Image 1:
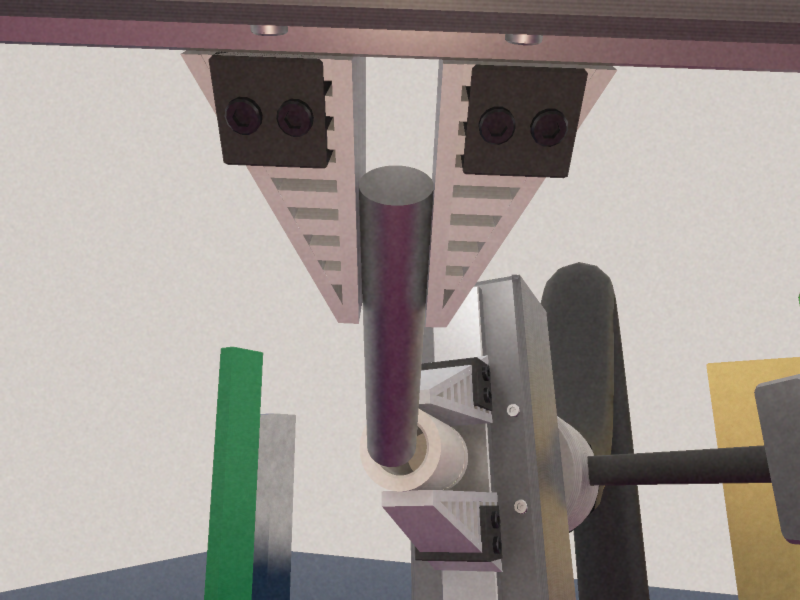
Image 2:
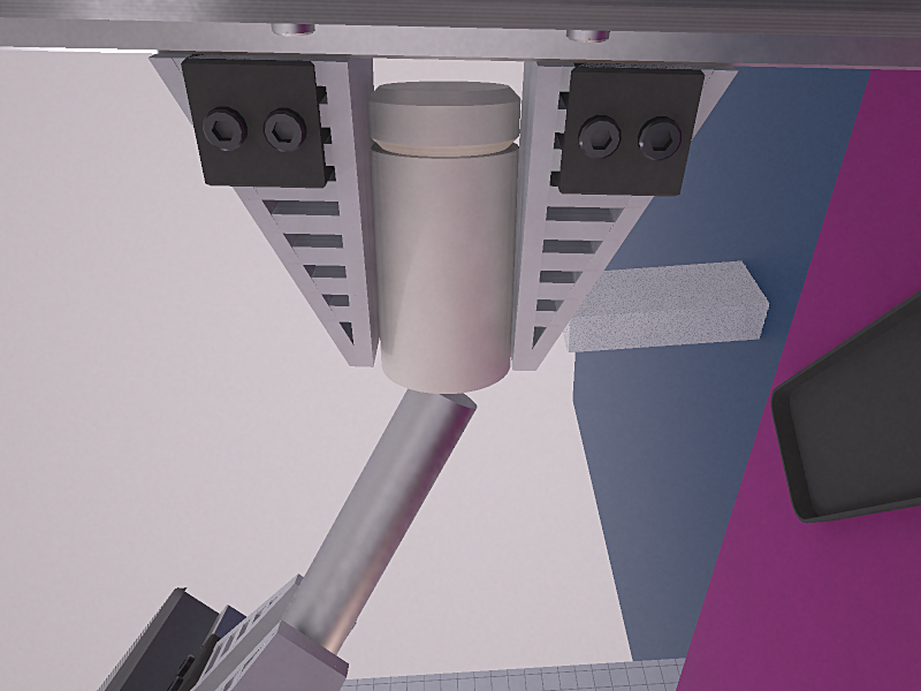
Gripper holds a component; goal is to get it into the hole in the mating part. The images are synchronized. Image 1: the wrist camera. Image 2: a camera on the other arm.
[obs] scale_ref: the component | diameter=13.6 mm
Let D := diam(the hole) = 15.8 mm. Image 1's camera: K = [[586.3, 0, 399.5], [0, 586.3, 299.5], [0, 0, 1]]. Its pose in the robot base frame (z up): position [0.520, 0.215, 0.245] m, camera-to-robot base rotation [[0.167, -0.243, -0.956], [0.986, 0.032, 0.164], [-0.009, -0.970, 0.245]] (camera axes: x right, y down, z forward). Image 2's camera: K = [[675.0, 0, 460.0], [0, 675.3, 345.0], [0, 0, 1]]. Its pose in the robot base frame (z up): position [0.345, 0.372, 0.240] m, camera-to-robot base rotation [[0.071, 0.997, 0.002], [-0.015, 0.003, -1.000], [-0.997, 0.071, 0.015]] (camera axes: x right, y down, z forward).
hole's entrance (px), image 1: (399, 446)
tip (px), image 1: (391, 445)
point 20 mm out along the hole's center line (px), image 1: (378, 441)
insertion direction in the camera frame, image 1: [0.27, 0.30, 0.91]
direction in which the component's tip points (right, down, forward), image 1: [-0.02, 0.73, 0.68]
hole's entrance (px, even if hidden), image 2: (446, 362)
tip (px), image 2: (446, 390)
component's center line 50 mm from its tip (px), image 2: (328, 601)
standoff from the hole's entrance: 6 mm
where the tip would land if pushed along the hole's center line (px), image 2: (446, 361)
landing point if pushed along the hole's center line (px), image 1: (397, 447)
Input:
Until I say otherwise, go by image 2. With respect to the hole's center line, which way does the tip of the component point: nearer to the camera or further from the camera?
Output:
further
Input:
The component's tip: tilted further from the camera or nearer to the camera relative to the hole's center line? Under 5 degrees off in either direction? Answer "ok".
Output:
further
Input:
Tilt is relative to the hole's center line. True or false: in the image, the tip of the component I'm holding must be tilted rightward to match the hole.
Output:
False
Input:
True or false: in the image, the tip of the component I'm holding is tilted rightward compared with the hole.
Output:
True
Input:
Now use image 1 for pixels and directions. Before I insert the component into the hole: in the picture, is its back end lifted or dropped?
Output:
Lifted
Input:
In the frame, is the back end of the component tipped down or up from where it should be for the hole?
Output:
up
